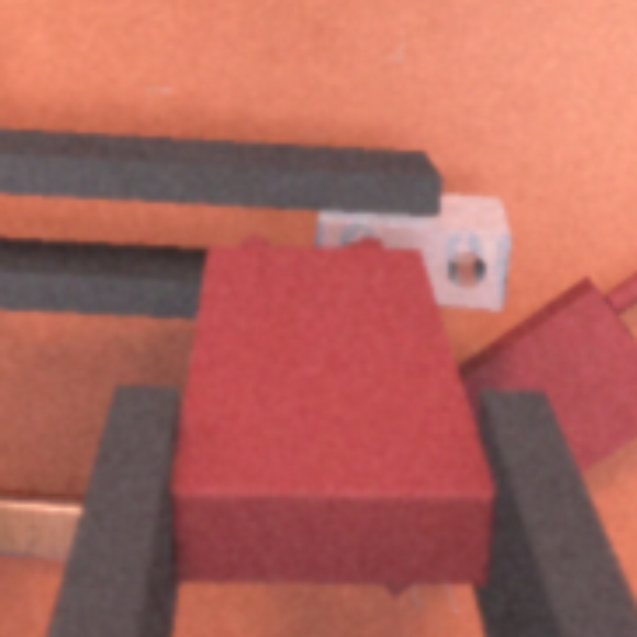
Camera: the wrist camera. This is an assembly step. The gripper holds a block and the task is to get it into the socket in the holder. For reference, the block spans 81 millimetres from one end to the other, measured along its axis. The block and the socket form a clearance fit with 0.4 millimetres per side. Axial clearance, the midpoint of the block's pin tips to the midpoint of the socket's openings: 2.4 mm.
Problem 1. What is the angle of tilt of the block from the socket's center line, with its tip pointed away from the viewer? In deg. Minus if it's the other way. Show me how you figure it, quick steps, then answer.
If it were straight, the block would be seen about 16° from end-on
It's seen about 19° from end-on
Its rear end leans 19 - 16 = 3° away from the viewer, so its tip points toward the viewer
=> -3

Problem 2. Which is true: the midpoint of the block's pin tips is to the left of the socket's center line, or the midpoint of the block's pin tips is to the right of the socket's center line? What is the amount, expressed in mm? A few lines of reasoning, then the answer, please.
Tip at (311, 249), socket at (410, 265)
Gap along the axis ≈ 2.4 mm
Pushed straight in, it lands at (313, 245)
Its miss has a component of 99.3 px to the left
Scale that way ≈ 6.8 px/mm
Offset = 99.3 / 6.8 = 14.6 mm
=> Left, 14.6 mm

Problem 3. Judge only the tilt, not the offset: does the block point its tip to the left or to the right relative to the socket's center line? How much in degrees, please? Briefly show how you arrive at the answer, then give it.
Tip at (311, 249)
50 mm back along its center line: (321, 394)
If it were straight, that would be at (277, 368)
The difference has a component of 47.1 px to the right
At about 9.04 px/mm, that's 47.1 / 9.04 = 5.2 mm
Its rear end leans asin(5.2 / 50) = 6° that way, so its tip points to the left
=> Left, 6°
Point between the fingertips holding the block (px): (326, 478)
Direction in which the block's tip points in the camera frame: [0.01, -0.37, 0.93]
